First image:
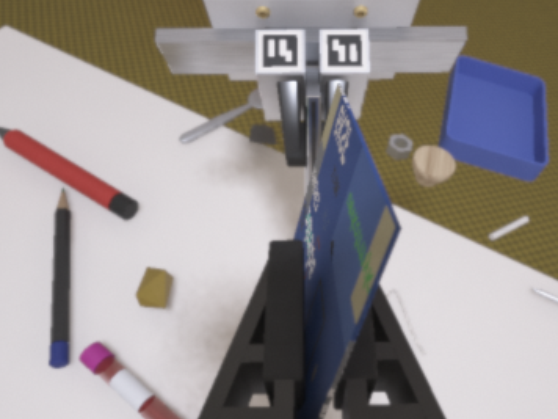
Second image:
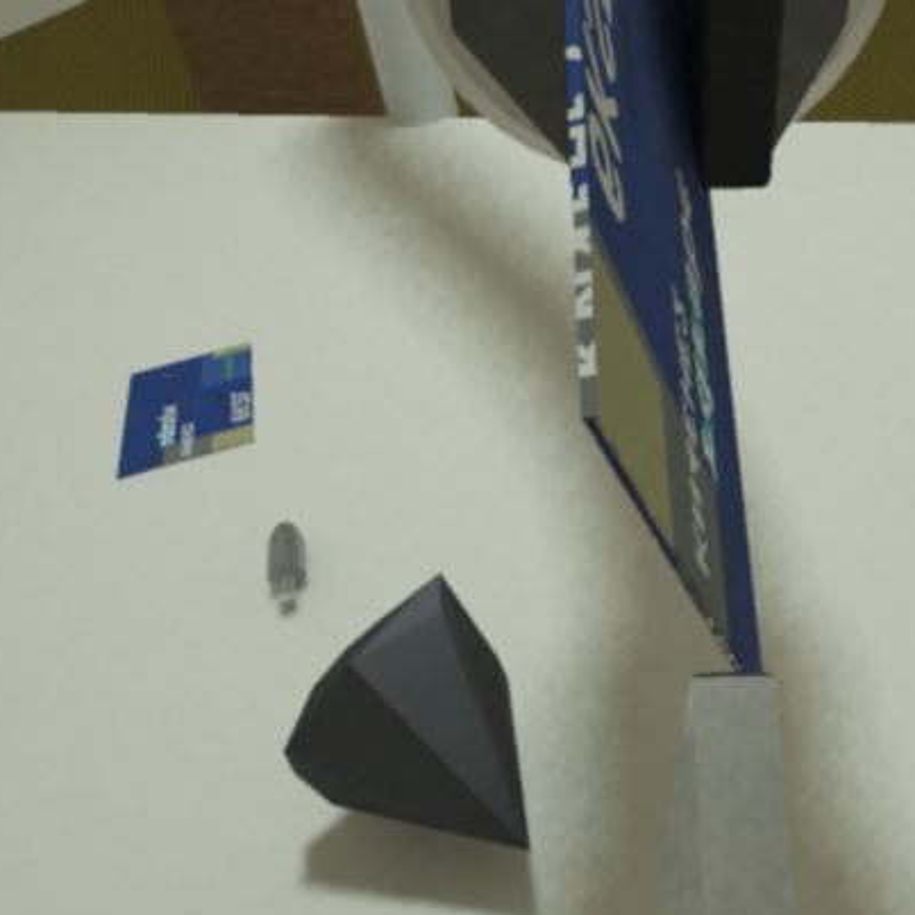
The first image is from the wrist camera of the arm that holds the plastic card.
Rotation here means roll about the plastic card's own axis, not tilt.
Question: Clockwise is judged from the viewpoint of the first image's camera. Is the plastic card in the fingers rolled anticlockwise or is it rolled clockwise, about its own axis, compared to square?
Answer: clockwise
